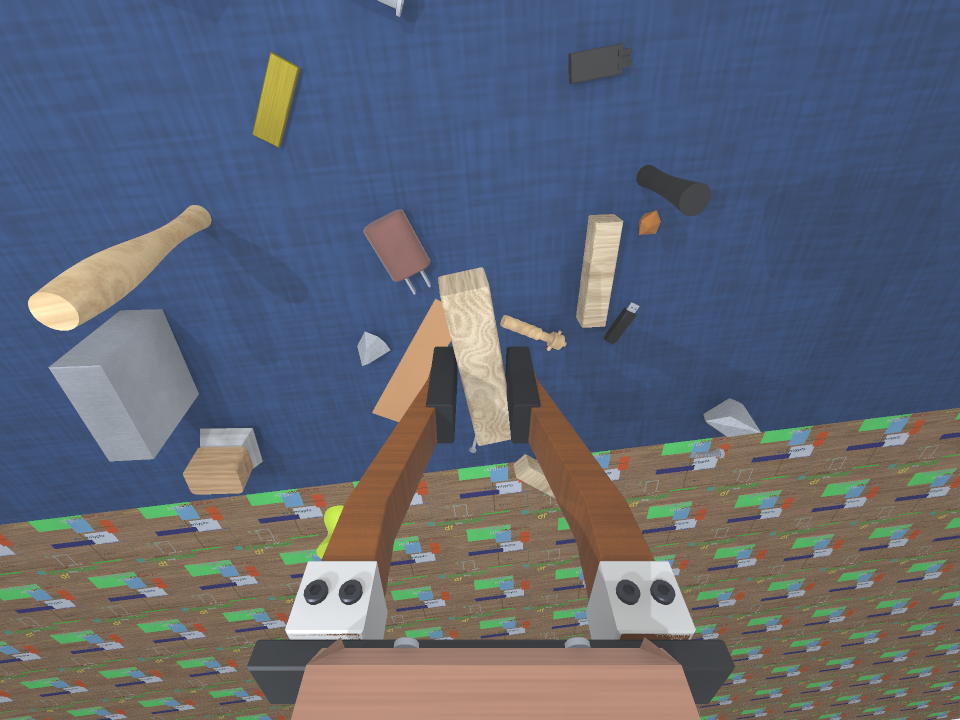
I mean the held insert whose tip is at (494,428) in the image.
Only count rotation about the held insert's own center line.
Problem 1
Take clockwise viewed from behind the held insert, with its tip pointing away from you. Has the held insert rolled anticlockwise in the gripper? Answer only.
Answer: yes
